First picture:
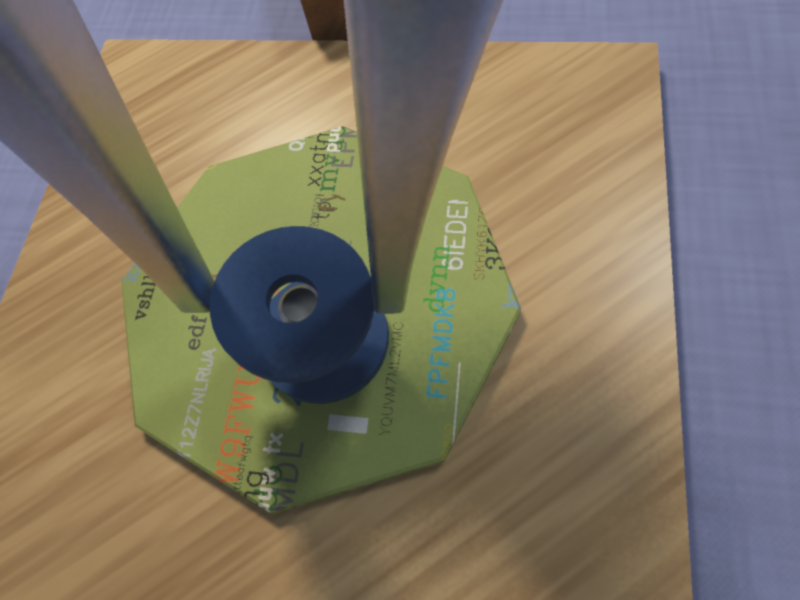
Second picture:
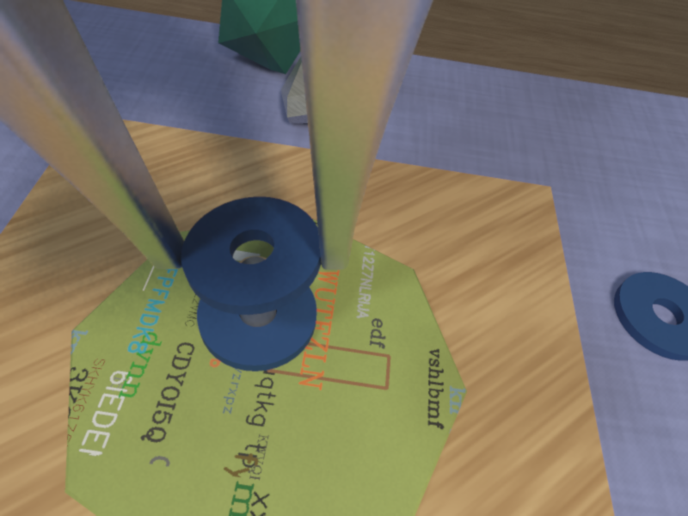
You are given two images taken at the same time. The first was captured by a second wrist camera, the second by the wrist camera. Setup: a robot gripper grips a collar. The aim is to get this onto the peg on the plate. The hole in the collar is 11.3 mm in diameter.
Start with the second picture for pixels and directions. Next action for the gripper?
Tilt the collar's back end 6° right, pivoting on its lower end. Move the collar 1.6 mm toward the camera. Then guide it straight on.
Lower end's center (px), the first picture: [295, 305]
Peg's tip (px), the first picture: [299, 304]
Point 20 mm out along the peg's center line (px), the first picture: [272, 266]
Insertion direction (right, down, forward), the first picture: [0.10, 0.38, 0.92]
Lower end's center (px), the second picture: [254, 257]
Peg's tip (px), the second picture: [254, 269]
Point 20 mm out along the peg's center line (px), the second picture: [250, 219]
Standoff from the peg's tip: 3.3 mm
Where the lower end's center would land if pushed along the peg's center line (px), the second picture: [255, 264]
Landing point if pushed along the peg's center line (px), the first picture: [299, 310]
